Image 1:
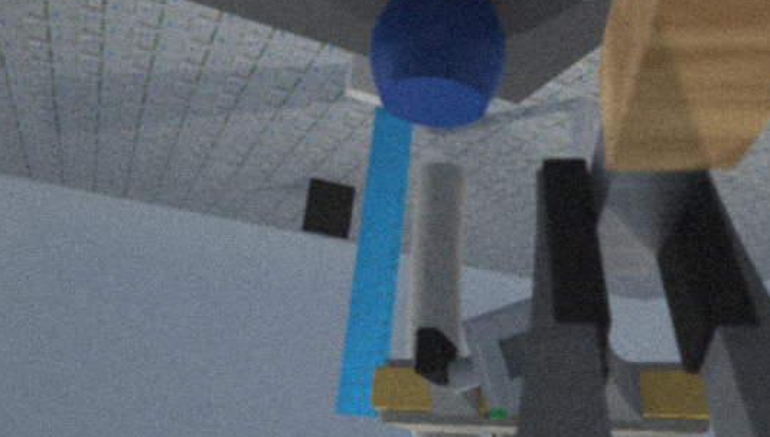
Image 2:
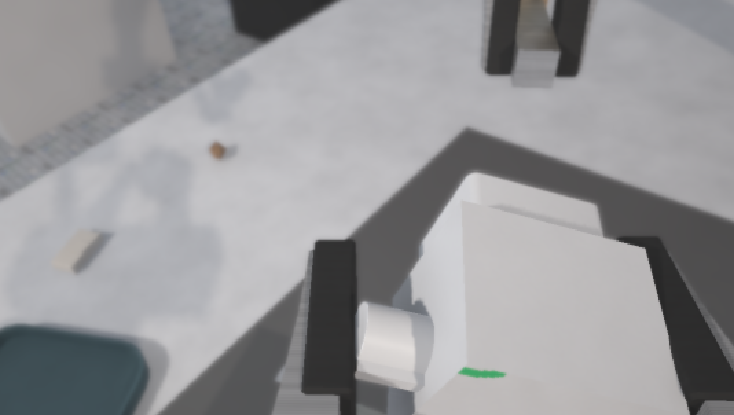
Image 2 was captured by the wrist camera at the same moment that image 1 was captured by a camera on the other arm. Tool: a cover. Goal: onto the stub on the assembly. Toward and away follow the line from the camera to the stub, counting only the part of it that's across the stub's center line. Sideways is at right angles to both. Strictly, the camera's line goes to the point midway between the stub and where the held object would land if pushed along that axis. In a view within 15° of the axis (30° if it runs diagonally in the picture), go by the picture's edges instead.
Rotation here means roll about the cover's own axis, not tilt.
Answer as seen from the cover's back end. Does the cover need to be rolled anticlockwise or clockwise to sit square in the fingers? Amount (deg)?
18.3° anticlockwise
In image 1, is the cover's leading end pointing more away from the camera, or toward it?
Toward
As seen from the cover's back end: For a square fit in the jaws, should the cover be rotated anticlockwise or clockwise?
Anticlockwise
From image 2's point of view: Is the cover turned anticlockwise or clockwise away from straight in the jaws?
Clockwise
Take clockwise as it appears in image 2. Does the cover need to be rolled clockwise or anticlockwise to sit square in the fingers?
Anticlockwise
